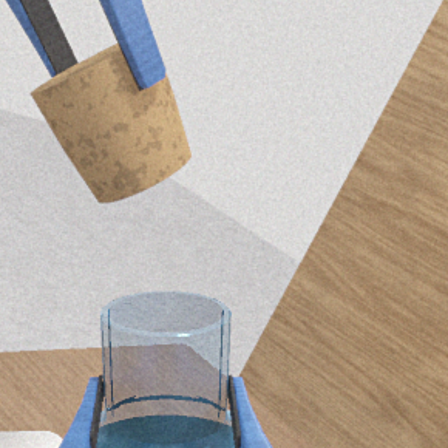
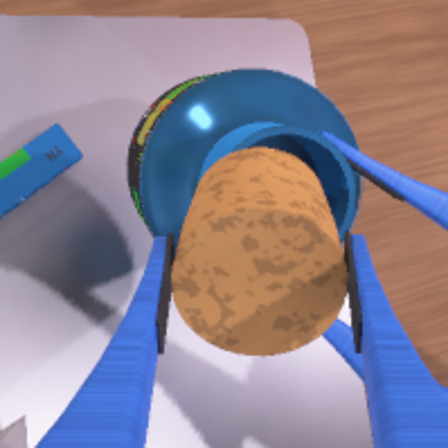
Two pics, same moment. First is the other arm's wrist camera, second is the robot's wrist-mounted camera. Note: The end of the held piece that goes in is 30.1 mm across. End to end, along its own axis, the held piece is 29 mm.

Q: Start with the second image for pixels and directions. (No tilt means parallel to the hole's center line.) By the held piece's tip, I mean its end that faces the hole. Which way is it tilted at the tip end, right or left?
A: right

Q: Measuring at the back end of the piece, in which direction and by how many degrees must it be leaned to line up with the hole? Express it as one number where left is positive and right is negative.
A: -9°

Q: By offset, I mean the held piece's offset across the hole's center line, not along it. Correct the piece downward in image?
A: Yes

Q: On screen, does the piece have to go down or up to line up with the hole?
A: Down

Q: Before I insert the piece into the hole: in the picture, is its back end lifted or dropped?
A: Dropped

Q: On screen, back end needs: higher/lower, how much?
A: Higher, 23°

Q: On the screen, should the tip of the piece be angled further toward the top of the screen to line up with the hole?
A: No

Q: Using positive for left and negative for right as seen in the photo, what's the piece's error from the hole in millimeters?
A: +12.2 mm

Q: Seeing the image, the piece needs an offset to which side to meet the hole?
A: The right

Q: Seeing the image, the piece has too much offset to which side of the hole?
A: The left
